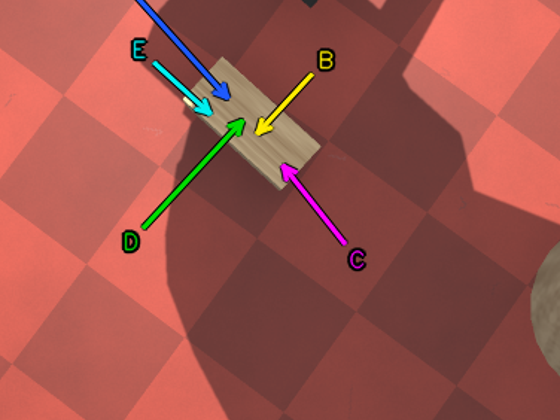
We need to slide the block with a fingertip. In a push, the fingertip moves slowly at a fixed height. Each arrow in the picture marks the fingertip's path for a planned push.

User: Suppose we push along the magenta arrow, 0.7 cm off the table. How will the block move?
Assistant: It slides along with almost no turn.
